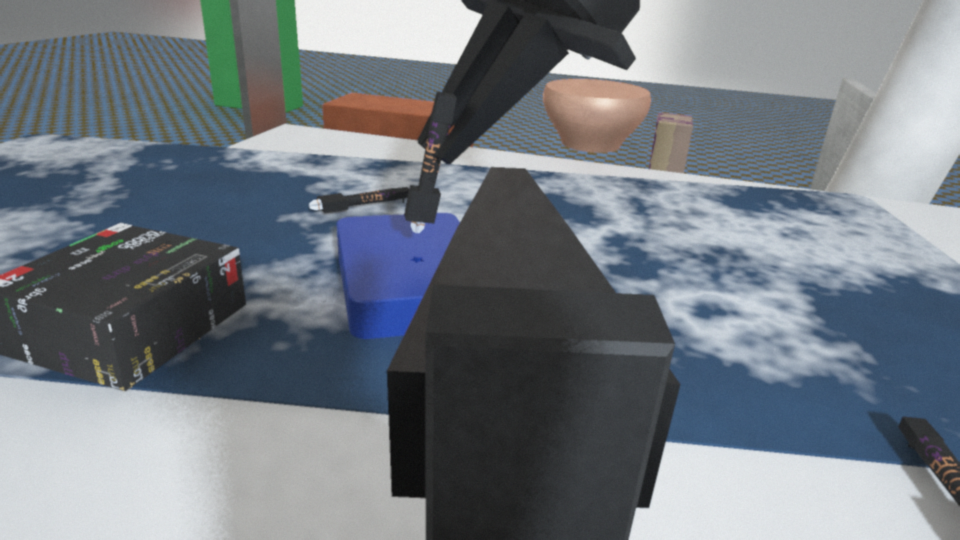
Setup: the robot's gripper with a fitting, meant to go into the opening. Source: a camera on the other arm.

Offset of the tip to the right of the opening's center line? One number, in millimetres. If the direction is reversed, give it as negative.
-0.4
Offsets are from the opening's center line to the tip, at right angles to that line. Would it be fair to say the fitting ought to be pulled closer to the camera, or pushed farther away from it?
pulled
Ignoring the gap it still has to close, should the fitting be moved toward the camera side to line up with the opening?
Yes
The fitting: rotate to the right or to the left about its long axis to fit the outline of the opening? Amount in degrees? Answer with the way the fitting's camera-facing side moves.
Hard to tell from this view: somewhere between 15° left and 21° right. I'd look again from closer, or from another side.
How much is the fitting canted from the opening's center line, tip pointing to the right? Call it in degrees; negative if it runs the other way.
-11
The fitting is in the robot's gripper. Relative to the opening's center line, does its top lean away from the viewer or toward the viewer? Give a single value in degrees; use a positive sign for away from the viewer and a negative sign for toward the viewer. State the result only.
-4
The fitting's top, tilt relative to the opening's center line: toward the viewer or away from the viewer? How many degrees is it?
4° toward
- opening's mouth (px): (417,259)
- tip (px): (416,231)
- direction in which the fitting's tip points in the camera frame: [-0.24, 0.84, 0.49]
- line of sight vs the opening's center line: 64°
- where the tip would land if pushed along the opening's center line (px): (416,255)
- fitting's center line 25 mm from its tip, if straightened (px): (416,175)
